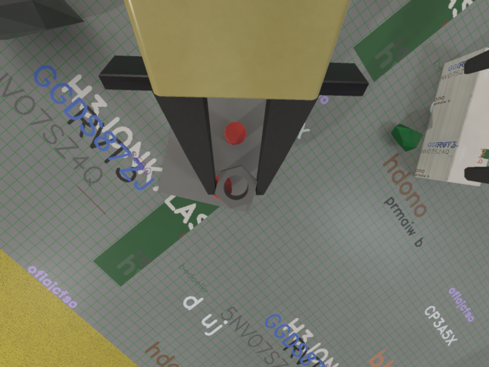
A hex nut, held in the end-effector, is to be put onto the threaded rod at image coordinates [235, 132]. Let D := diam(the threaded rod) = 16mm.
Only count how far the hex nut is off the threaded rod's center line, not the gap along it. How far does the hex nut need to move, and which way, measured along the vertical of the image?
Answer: 36.6 mm toward the top
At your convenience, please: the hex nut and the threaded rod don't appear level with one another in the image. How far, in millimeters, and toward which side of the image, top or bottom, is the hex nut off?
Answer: Toward the bottom, 36.6 mm
